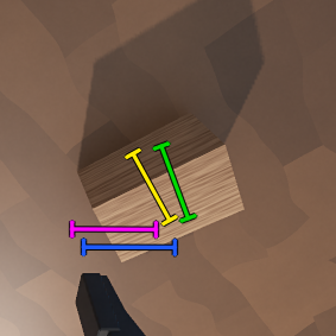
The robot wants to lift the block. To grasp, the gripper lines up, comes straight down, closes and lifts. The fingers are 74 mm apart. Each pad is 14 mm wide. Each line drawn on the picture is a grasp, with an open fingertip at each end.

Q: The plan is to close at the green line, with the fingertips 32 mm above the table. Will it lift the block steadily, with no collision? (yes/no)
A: yes
